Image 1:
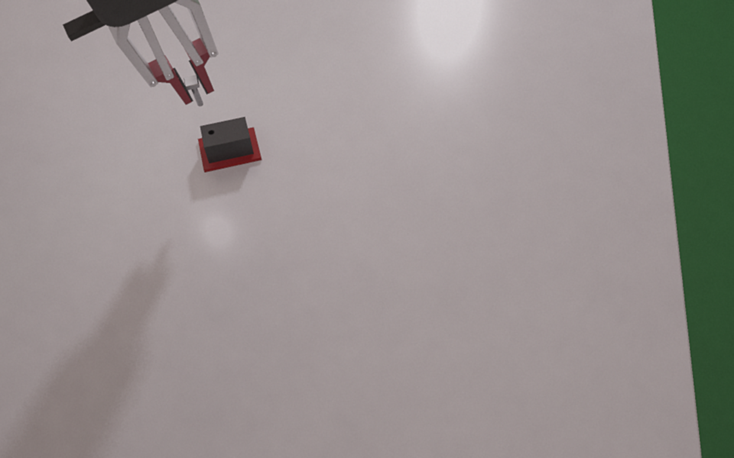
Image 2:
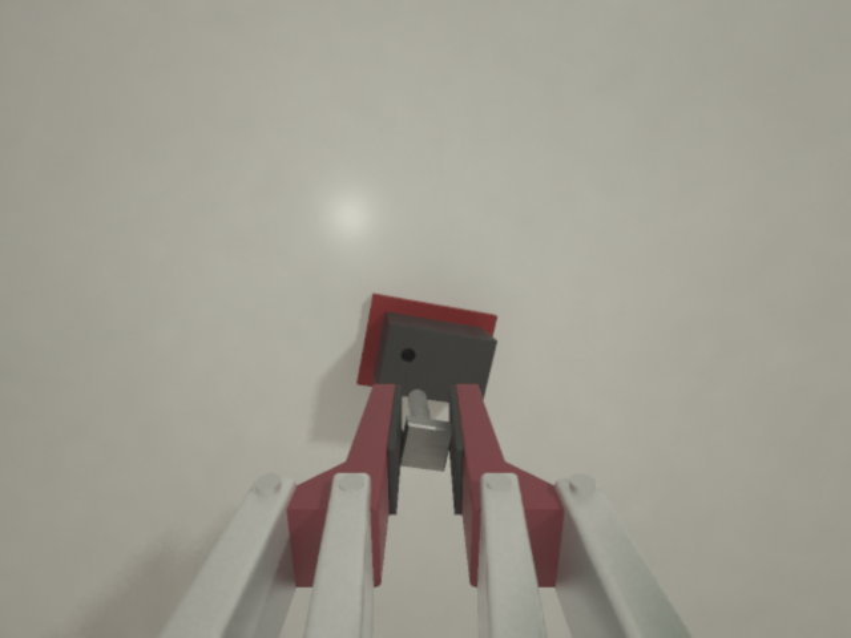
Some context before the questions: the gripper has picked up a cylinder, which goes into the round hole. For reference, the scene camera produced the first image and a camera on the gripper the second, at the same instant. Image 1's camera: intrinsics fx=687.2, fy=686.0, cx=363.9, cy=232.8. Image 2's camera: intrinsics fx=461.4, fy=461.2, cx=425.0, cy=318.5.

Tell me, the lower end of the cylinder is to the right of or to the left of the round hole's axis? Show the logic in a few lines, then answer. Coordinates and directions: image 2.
Tip at (417, 398), round hole at (408, 355)
Gap along the axis ≈ 41.4 mm
Pushed straight in, it lands at (402, 358)
Its miss has a component of 6.3 px to the left
Scale that way ≈ 2.5 px/mm
Offset = 6.3 / 2.5 = 2.5 mm
Answer: left
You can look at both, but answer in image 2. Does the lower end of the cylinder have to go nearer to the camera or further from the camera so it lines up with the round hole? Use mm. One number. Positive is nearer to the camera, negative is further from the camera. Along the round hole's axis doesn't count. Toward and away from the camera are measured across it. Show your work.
Image 2: tip at (417, 398), round hole at (408, 355)
Image 1: tip at (200, 104), round hole at (211, 132)
Let g be the gap along the axis, d the offset away from image 2's camera, and s the offset to the right in image 2
s ≈ -2.5 mm
In image 2 it looks 13.4 mm out along the axis: 0.31 g + 0.95 d + 0.02 s = 13.4
In image 1 it looks 27.3 mm out along the axis: 0.69 g - 0.64 d + 0.34 s = 27.3
Solving: g = 41.4 mm, d = 0.6 mm
Answer: +0.6
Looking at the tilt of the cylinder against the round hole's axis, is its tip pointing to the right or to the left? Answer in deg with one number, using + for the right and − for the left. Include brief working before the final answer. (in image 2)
Tip at (417, 398)
30 mm back along its center line: (425, 445)
If it were straight, that would be at (433, 443)
The difference has a component of 8.4 px to the left
At about 3.99 px/mm, that's 8.4 / 3.99 = 2.1 mm
Its back end leans asin(2.1 / 30) = 4° that way, so its tip points to the right
Answer: +4
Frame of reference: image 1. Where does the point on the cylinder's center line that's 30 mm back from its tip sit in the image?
(191, 81)
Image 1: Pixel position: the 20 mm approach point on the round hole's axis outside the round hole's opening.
(207, 118)
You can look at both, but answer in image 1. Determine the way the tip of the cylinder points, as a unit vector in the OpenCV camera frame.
[0.07, 0.51, 0.86]
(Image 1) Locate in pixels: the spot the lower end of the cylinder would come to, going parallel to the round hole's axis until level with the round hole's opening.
(209, 133)
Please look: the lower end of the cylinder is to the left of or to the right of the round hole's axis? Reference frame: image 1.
left
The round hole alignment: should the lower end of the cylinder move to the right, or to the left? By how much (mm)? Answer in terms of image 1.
right, 2.1 mm
